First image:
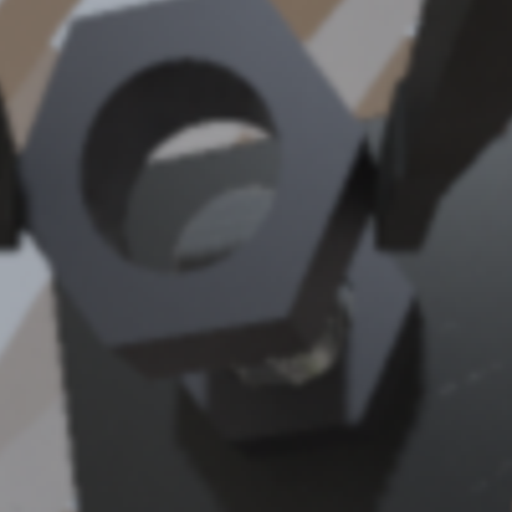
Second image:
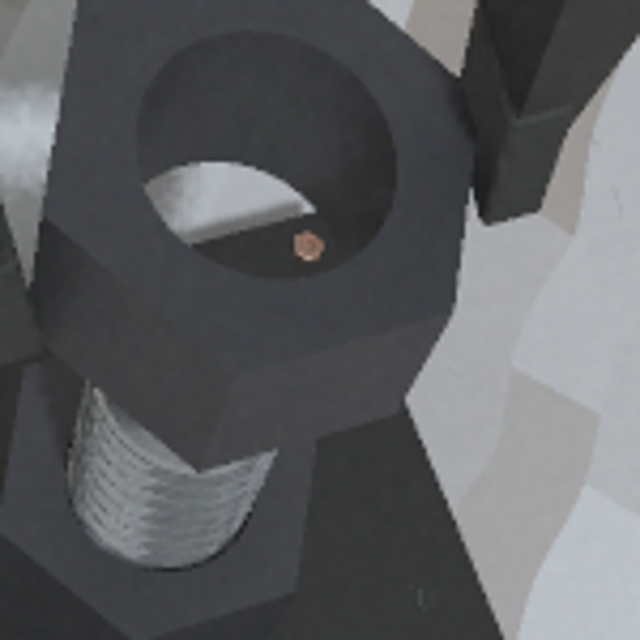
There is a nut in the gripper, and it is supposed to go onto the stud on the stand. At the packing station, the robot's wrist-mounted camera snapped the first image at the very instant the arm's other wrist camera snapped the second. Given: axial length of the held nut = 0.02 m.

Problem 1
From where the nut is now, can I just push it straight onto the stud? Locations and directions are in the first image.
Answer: Yes. It's lined up and straight, so push it straight on.

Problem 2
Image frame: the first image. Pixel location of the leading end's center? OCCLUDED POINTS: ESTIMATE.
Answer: (215, 220)

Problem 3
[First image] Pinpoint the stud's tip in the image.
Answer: (247, 267)

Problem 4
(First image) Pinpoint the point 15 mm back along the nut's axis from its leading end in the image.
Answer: (189, 181)

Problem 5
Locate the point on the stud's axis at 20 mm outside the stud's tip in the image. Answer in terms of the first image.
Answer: (218, 225)

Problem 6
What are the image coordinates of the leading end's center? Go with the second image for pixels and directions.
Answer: (228, 273)

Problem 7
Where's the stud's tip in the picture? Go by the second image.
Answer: (194, 377)

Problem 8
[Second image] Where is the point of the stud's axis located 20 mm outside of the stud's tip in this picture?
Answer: (225, 283)

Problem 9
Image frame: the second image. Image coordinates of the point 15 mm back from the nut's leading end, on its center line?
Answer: (256, 188)

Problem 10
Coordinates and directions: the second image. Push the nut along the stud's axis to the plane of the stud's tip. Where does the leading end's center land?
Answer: (193, 378)

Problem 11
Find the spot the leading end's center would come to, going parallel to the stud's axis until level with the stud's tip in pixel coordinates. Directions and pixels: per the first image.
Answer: (248, 267)
